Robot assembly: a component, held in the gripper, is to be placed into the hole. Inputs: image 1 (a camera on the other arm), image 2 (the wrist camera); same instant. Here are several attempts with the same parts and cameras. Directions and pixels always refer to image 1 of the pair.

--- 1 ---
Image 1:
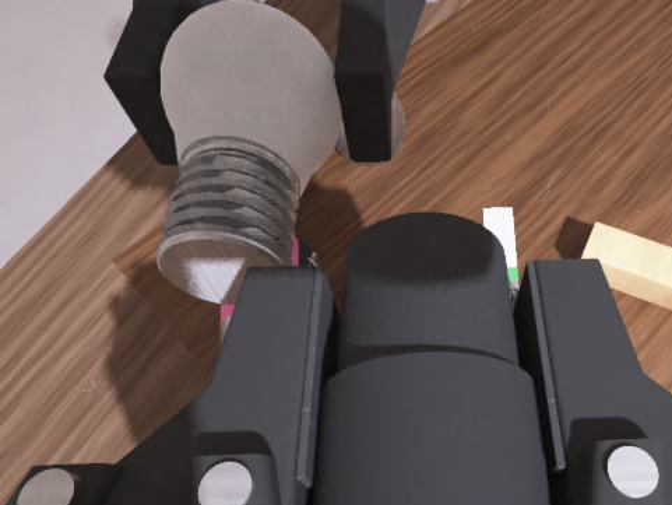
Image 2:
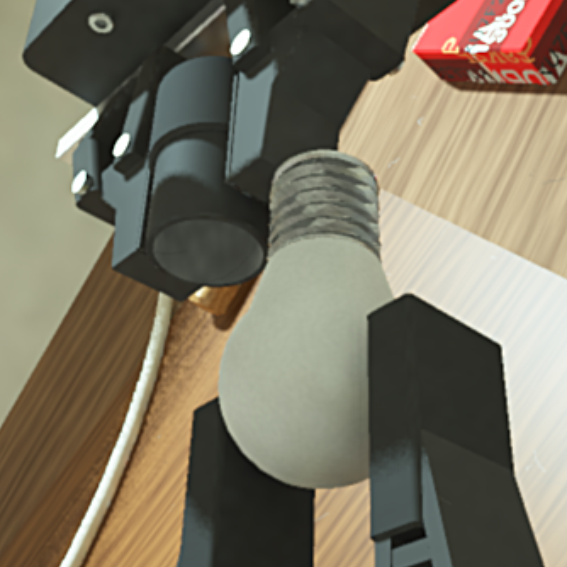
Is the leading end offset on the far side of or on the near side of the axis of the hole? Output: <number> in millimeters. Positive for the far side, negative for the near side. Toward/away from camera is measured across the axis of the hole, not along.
8.1

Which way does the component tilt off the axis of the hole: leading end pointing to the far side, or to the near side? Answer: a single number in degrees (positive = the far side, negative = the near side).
0
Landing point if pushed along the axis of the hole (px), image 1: (224, 276)
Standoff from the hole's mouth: 0.2 mm

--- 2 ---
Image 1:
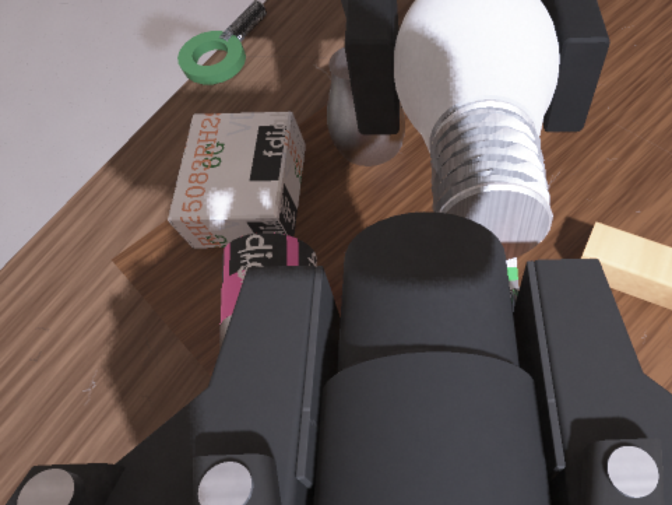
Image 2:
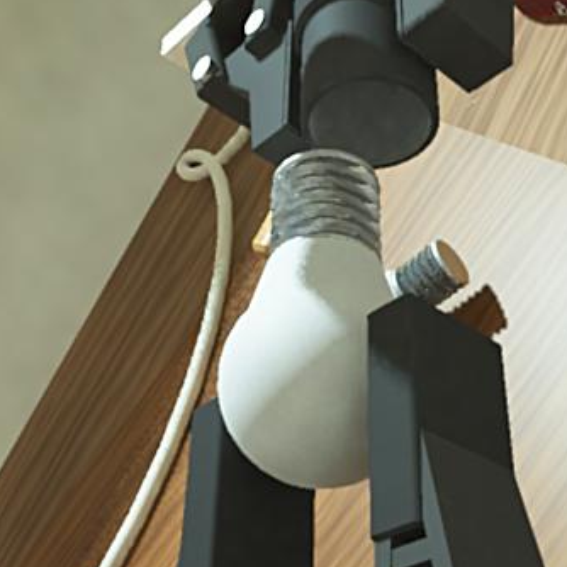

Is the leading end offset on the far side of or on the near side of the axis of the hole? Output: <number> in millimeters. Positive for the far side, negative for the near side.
0.9

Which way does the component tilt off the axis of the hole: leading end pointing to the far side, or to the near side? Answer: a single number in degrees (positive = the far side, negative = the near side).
0
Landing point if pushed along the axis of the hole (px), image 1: (497, 262)
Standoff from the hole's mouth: 5.6 mm

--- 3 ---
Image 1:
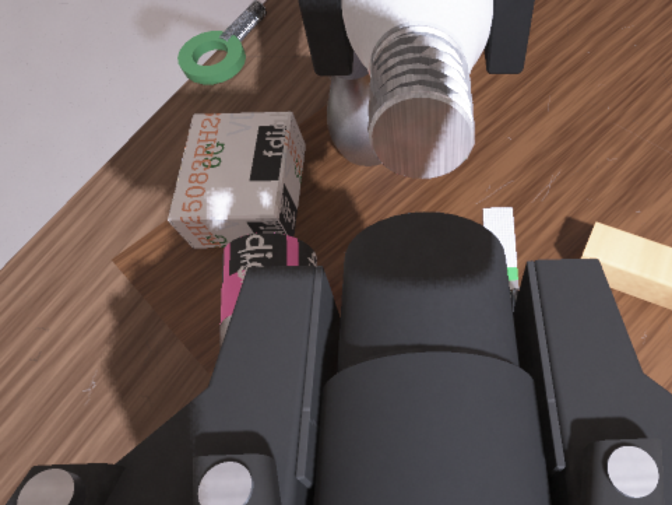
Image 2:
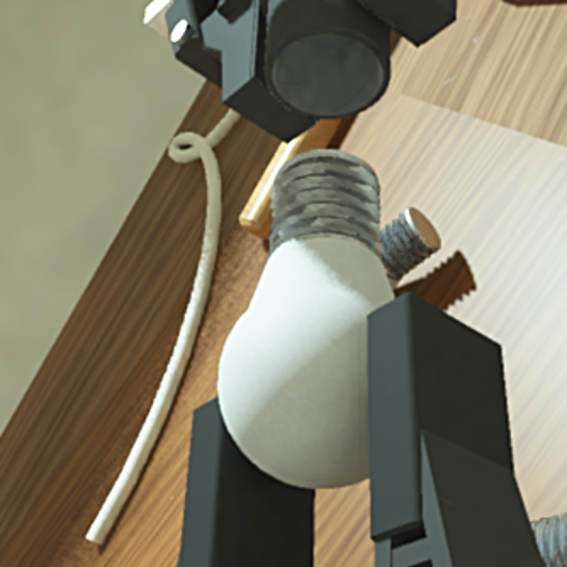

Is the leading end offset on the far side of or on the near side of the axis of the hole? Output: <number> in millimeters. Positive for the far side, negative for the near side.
0.0

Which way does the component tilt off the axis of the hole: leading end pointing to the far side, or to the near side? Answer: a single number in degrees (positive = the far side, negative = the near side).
0
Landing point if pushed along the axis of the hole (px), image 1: (425, 264)
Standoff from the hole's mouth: 23.3 mm

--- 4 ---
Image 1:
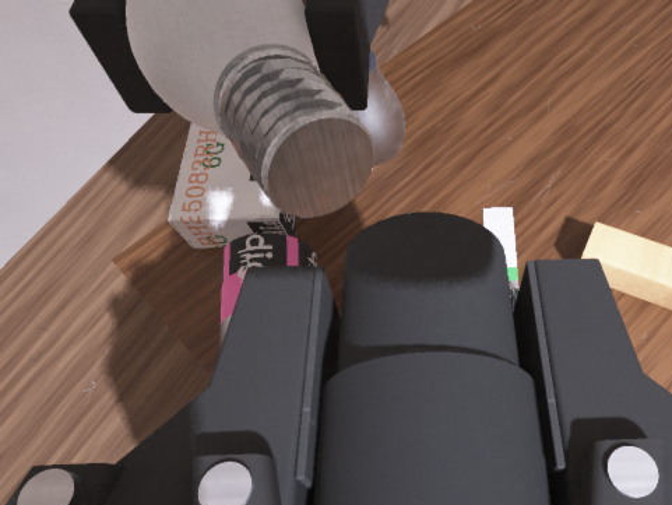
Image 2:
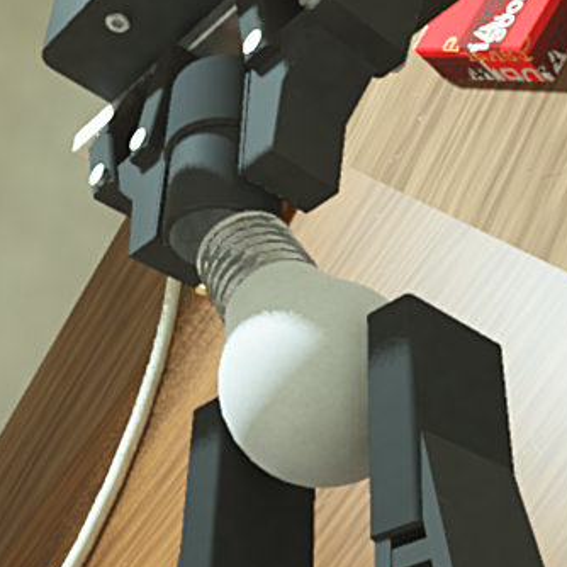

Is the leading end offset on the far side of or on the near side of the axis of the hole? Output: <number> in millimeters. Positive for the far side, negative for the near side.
-2.9

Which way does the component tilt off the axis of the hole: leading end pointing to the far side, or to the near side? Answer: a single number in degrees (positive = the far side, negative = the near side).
-6
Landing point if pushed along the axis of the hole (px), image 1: (316, 244)
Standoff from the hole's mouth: 12.5 mm

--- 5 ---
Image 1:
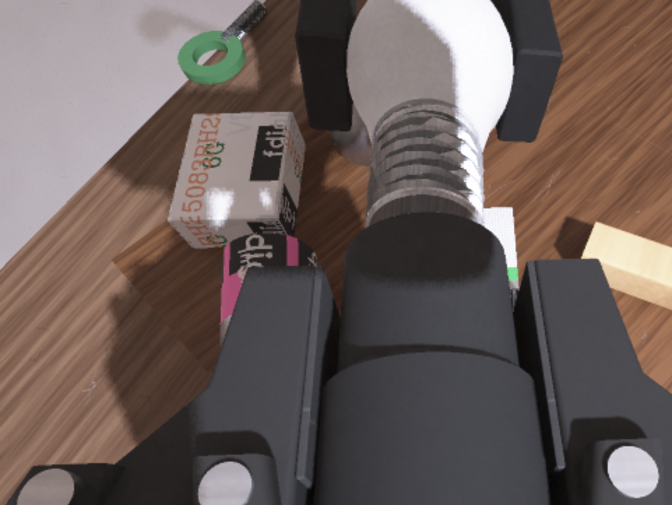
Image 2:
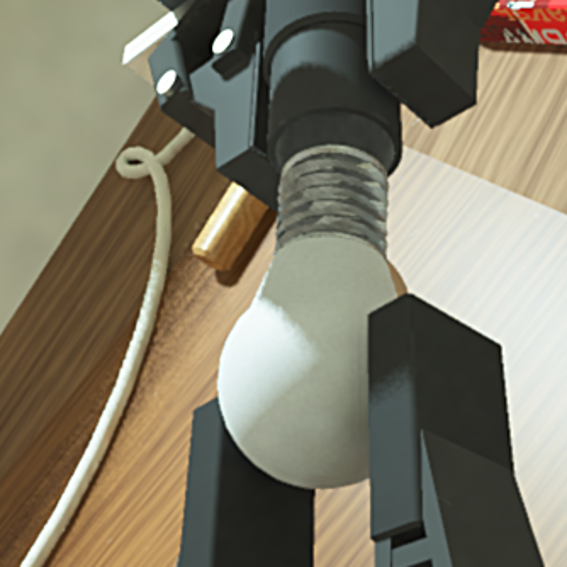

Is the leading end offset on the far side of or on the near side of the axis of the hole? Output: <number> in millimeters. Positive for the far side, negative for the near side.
0.0

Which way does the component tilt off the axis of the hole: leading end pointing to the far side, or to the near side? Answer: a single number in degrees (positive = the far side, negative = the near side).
0
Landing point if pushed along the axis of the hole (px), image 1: (425, 264)
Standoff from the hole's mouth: 5.0 mm

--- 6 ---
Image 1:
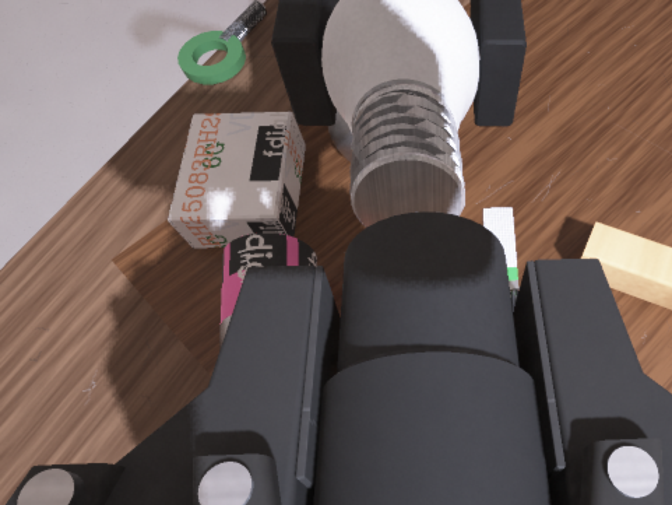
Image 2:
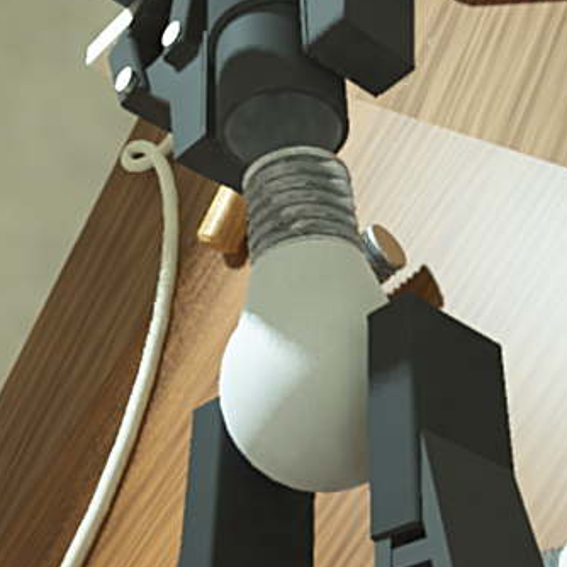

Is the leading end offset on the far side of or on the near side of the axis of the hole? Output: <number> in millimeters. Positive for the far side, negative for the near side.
0.2

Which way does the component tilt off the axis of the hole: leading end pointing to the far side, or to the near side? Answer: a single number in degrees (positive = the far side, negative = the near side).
-4
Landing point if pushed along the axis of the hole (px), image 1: (409, 265)
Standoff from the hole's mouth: 10.7 mm
